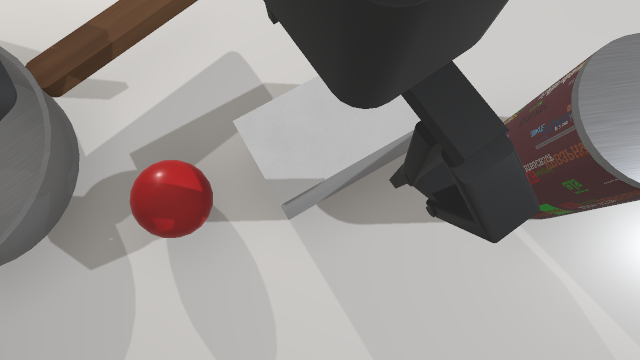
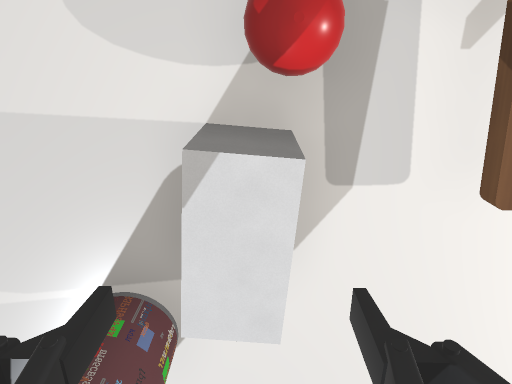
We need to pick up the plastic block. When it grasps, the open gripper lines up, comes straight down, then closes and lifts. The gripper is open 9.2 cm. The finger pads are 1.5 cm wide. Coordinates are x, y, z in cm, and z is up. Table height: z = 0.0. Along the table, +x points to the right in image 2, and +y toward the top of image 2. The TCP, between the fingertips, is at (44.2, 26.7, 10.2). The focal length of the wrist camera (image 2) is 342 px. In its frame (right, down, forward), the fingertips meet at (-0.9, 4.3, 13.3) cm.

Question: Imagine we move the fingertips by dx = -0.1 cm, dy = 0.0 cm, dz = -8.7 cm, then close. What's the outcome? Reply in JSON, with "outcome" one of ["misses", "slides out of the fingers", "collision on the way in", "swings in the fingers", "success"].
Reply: {"outcome": "success"}

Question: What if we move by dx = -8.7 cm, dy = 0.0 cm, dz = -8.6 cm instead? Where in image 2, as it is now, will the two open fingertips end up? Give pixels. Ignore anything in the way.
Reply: (29, 212) and (176, 212)

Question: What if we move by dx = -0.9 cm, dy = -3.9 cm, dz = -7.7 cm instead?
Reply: (156, 273) and (300, 274)

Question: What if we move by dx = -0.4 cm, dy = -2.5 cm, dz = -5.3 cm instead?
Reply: (151, 278) and (315, 279)

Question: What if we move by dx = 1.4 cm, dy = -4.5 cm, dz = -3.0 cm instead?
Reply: (177, 336) and (356, 337)

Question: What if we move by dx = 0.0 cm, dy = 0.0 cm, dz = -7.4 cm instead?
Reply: (163, 220) and (319, 221)

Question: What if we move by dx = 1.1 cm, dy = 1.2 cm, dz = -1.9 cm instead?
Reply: (153, 250) and (367, 251)

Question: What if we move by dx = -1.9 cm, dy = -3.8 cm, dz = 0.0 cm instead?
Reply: (83, 374) and (298, 376)

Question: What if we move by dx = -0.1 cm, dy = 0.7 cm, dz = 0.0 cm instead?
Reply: (108, 286) and (349, 288)
